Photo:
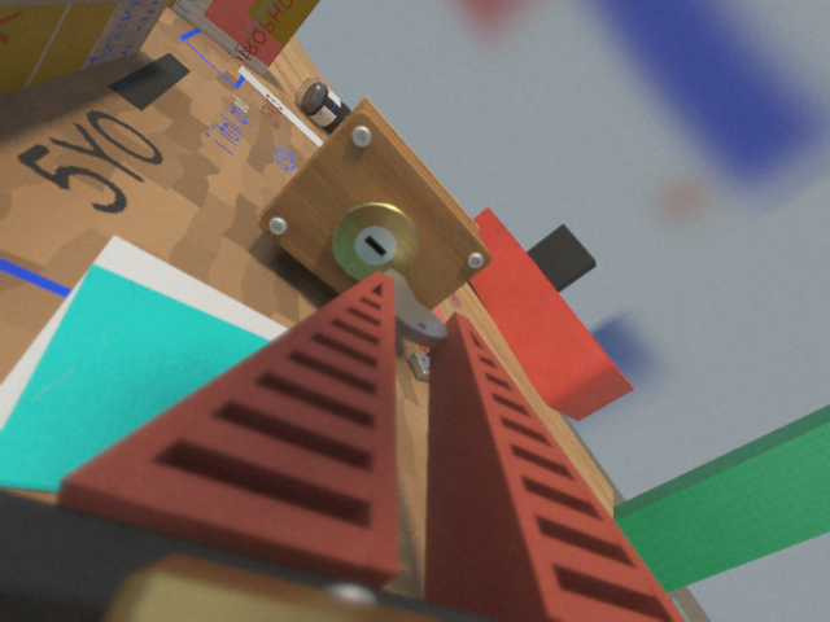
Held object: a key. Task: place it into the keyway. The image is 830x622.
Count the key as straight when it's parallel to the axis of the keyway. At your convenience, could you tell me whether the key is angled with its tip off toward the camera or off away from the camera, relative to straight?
Away
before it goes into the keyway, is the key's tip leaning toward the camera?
no
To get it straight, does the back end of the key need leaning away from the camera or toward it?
Away from the camera
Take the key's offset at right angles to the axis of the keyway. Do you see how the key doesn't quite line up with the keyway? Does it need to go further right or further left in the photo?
It needs to go further left.
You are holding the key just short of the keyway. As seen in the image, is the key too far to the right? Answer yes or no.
Yes
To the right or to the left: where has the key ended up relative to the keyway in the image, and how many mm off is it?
To the right, 4.9 mm
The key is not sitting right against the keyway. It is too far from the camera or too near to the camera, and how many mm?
Too far from the camera, by 7.6 mm.
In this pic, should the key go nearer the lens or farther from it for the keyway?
Nearer
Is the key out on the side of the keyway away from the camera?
Yes
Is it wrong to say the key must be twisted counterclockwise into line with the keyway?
Yes
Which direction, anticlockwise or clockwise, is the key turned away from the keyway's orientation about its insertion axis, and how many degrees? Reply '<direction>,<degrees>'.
anticlockwise,16
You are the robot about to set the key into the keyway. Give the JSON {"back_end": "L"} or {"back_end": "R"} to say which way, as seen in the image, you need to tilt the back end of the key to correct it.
{"back_end": "L"}
